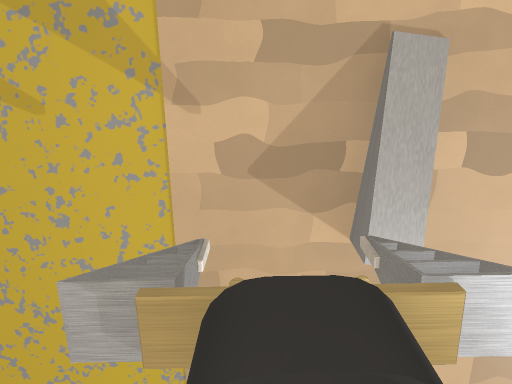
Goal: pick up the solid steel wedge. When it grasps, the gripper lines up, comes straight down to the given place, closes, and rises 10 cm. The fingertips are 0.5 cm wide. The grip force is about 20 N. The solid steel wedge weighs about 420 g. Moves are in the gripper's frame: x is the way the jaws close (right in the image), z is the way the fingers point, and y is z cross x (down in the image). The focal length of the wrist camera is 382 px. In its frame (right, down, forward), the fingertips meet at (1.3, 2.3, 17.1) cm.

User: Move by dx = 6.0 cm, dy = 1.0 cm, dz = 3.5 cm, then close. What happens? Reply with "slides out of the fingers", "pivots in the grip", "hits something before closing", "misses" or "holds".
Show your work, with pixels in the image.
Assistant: Open fingertips: (328, 233) and (453, 231)
Their height above the table: 0.9 cm
Way in: clear.
The fingers overlap it by 2.3 cm from their tips.
Width at the pads: 2.7 cm
Once gripped, the pads press on it about 5° from head-on.
Weight: about 420 g
Center of mass: (395, 178), 3.1 cm horizontally from the middle of where it's gripped
The pads can hold that.
Answer: holds
